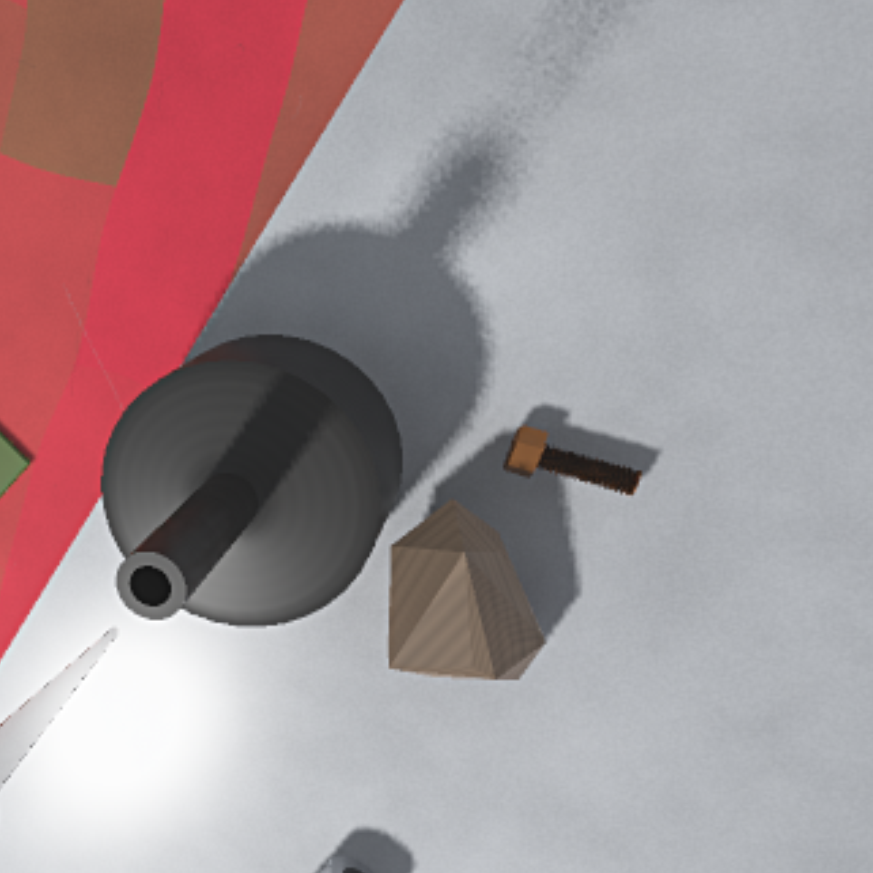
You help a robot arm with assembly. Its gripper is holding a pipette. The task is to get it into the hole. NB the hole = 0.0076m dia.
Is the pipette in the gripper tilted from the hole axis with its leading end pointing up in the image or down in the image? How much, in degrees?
Up, 2°
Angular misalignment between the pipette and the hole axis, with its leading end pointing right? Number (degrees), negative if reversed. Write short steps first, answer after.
Leading end at (115, 630)
30 mm back along its center line: (32, 718)
If it were straight, that would be at (39, 714)
The difference has a component of 7.1 px left
At about 6.78 px/mm, that's 7.1 / 6.78 = 1.0 mm
Its back end leans asin(1.0 / 30) = 2° that way, so its leading end points right
Answer: 2
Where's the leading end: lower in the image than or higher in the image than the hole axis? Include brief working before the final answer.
Leading end at (115, 630), hole at (150, 586)
Gap along the axis ≈ 17.2 mm
Pushed straight in, it lands at (149, 593)
Its miss has a component of 6.9 px down in the image
Scale that way ≈ 5.22 px/mm
Offset = 6.9 / 5.22 = 1.3 mm
Answer: Lower
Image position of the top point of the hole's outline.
(151, 566)
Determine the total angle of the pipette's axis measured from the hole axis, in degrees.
3°
